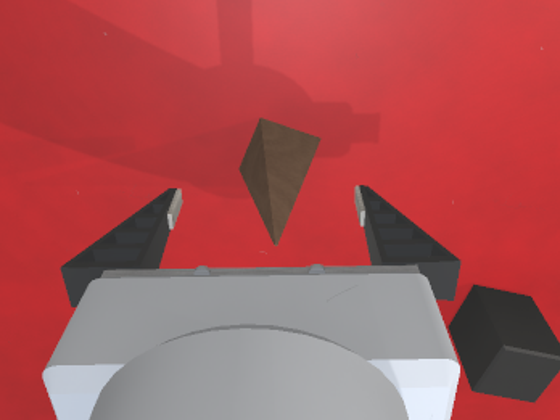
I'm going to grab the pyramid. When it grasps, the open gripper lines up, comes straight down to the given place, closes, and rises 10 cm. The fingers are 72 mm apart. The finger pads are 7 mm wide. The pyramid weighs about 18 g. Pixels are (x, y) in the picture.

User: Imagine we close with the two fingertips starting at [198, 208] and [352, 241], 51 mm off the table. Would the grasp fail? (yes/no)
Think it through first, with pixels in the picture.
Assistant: Way in: clear.
The fingers overlap it by 14 mm from their tips.
Width at the pads: 8 mm
Once gripped, the pads press on it about 15° from head-on.
Weight: about 18 g
Center of mass: [278, 172], 2 mm horizontally from the middle of where it's gripped
The pads can hold that.
Answer: no
